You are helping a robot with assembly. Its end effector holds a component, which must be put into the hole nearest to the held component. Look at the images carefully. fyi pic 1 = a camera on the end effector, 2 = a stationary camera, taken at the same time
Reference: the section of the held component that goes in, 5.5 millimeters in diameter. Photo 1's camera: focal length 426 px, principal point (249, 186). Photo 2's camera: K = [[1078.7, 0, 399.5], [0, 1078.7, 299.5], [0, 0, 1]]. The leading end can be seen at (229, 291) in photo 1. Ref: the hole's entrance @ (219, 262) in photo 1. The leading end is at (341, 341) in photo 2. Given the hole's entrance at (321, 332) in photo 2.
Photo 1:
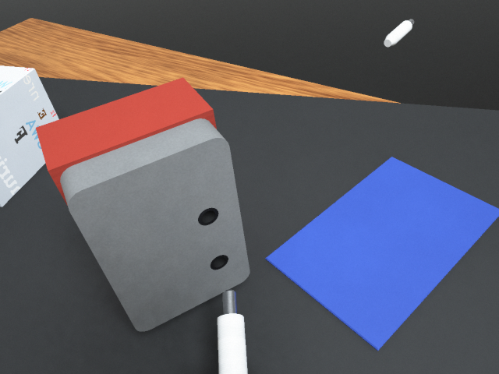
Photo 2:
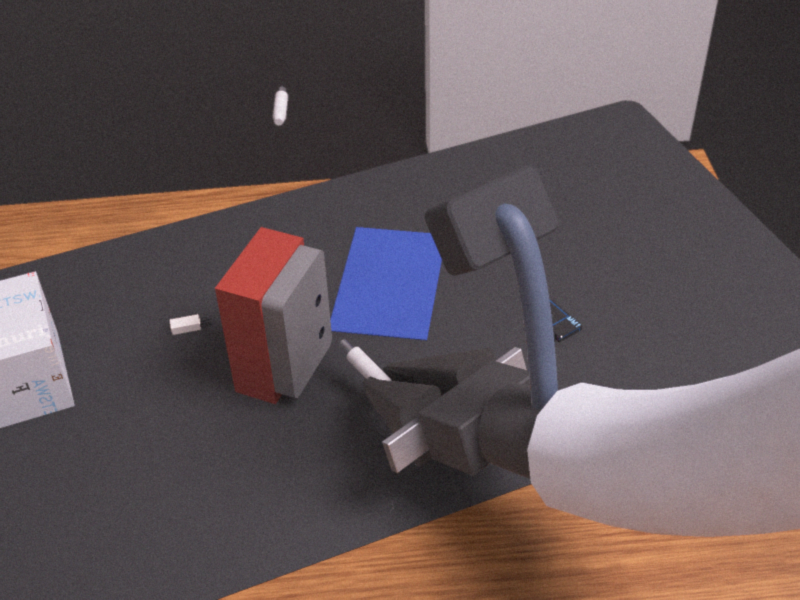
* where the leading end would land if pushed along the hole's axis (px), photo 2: (319, 335)

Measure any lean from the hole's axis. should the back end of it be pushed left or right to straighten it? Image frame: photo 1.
right

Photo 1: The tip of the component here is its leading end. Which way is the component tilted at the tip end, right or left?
Right
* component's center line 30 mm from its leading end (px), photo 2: (372, 372)
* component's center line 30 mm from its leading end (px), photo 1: (233, 370)
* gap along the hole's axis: 15 mm
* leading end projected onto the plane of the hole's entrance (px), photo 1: (213, 265)
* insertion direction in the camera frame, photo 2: [-0.93, -0.25, 0.28]
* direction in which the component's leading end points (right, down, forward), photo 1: [-0.07, -0.81, 0.58]

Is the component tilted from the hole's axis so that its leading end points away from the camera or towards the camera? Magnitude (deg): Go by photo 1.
towards, 8°

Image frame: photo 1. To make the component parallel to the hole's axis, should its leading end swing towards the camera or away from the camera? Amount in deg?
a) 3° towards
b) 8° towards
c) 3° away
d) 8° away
d
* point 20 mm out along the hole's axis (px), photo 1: (240, 297)
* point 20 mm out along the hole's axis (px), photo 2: (350, 340)

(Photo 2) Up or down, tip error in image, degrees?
Up 27°

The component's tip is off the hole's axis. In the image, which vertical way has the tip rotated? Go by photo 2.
Up
